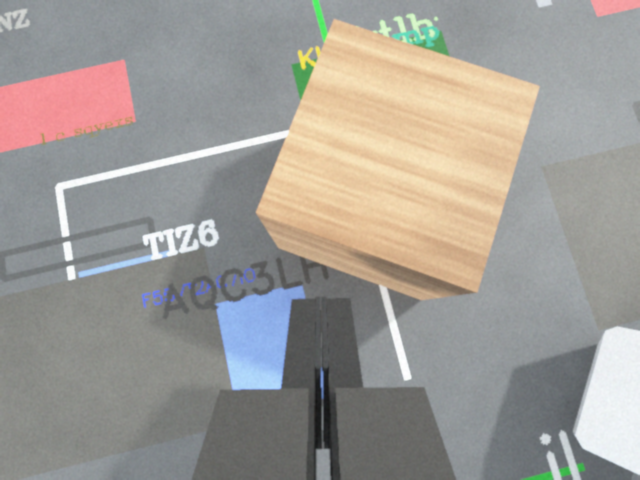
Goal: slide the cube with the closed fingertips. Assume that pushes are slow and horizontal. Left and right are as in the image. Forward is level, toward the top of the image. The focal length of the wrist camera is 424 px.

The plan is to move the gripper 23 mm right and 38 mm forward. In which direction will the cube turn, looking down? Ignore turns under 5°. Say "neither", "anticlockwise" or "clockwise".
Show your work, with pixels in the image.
The push goes from [321, 331] to [398, 203].
In the image, it goes mostly up.
The center of mass is at [384, 182]. Projected to the push's height, it's at [396, 158].
The push's line passes right of the center of mass.
Pushing up, right of the center of mass, turns it counterclockwise.
Answer: anticlockwise

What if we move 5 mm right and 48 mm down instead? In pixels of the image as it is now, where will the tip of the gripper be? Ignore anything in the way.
[334, 326]

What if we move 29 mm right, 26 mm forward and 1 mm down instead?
[417, 242]

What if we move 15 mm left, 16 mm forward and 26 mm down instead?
[278, 281]

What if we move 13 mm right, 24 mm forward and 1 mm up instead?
[366, 247]

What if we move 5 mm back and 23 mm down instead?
[321, 344]

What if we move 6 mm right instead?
[340, 331]

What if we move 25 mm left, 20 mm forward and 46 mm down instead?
[258, 276]

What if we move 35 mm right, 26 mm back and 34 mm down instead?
[419, 402]
